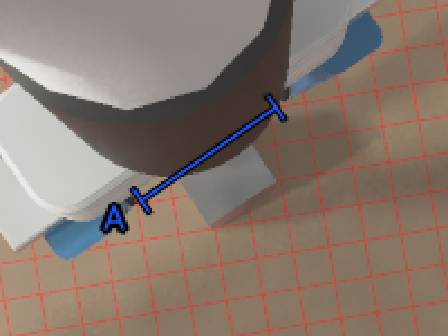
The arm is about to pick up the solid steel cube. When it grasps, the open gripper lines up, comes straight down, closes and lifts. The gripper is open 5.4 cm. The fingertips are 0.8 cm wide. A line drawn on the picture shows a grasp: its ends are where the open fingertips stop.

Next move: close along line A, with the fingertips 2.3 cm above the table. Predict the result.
It's held firmly, and lifts cleanly.
